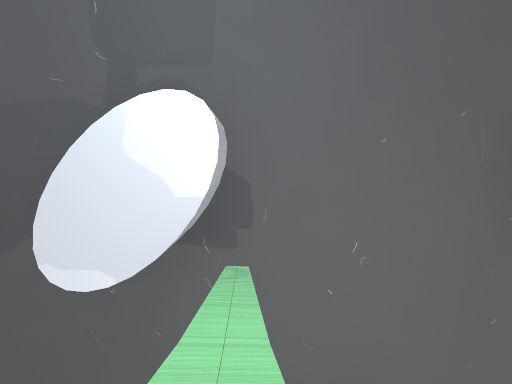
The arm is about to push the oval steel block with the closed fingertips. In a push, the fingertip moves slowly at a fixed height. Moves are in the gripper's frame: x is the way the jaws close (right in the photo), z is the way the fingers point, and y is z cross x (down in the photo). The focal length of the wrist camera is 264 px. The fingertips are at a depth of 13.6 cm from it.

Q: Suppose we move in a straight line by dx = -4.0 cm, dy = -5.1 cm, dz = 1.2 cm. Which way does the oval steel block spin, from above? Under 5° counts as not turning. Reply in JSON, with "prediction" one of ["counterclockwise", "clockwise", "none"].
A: {"prediction": "counterclockwise"}

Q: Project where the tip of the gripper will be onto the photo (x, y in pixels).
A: (156, 169)

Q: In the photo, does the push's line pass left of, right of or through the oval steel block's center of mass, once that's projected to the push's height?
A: Right of it
